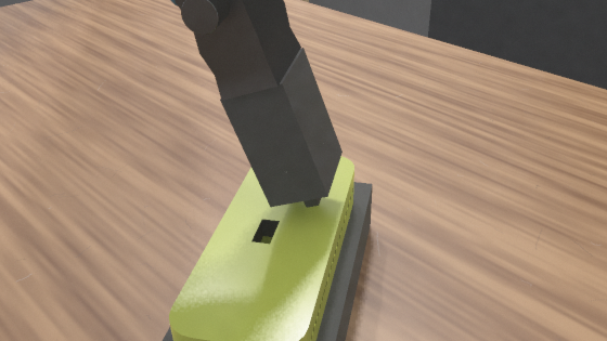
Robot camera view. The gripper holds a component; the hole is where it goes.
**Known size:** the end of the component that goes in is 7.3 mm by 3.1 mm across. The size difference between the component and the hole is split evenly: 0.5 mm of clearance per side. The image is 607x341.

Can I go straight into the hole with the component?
No. Tilt the component's top 19° to the right and 4° toward the viewer, pivoting on its tip. Shift the component 11.5 mm to the left and 9.1 mm toward the viewer. Then push it straight in.

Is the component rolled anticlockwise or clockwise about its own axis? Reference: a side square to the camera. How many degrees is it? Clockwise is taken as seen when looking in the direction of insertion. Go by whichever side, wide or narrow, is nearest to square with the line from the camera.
clockwise, 24°
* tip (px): (315, 197)
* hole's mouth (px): (265, 231)
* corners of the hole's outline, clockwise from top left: (262, 219), (279, 221), (269, 244), (251, 241)
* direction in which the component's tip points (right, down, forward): [0.33, 0.80, 0.49]
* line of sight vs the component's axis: 61°
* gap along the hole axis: 2.0 mm
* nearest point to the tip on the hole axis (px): (265, 223)
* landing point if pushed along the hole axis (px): (316, 205)
